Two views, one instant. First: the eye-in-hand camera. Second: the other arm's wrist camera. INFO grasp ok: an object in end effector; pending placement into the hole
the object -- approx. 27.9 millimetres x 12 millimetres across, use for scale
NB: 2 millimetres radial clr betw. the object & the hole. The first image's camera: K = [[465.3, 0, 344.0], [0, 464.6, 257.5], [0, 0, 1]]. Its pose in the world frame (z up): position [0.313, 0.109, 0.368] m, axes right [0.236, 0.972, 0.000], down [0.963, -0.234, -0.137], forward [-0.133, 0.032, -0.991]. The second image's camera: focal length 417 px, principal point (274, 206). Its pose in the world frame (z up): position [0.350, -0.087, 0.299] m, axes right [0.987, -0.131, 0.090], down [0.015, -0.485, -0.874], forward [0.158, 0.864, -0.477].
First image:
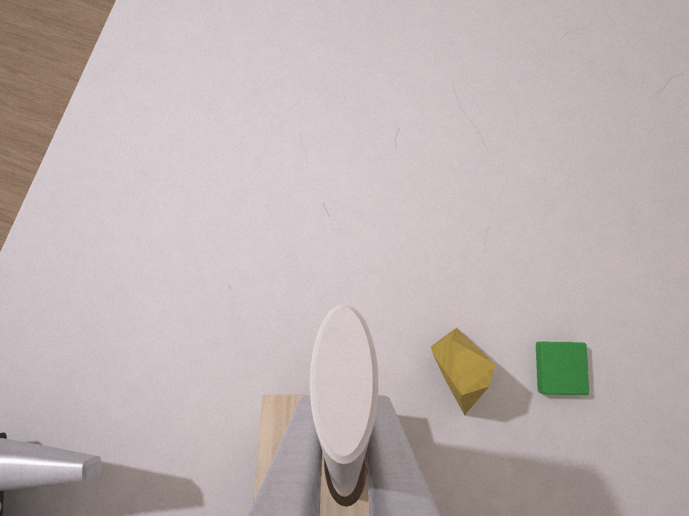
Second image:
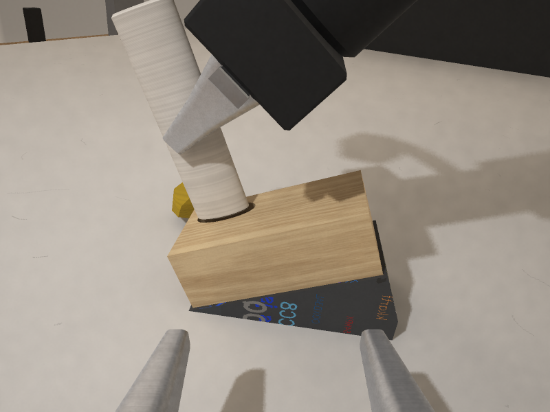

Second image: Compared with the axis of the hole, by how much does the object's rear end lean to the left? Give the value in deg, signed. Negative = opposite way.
0

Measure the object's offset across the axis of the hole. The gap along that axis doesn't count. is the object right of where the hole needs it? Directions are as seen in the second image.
no

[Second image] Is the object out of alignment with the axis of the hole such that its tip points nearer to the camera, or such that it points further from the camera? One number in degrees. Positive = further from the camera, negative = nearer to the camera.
0

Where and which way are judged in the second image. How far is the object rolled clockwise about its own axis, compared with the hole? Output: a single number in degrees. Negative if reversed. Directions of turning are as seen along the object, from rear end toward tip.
0

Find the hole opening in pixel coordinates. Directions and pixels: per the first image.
(346, 456)

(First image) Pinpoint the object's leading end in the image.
(344, 453)

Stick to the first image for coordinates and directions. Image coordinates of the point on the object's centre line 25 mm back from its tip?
(344, 442)

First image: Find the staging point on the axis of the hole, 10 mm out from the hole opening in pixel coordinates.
(346, 452)

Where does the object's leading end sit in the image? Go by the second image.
(223, 213)

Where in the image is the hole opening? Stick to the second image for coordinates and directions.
(226, 212)

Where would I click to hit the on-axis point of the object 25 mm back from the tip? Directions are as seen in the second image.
(206, 169)

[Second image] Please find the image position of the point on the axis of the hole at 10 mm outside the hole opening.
(219, 195)

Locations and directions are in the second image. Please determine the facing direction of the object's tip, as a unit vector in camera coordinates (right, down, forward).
[0.29, 0.86, 0.42]

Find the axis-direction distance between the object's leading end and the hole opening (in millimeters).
0.2 mm

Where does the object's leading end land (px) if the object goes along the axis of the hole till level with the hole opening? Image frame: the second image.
(224, 213)

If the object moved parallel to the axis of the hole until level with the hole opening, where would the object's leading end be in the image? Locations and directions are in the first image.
(344, 453)
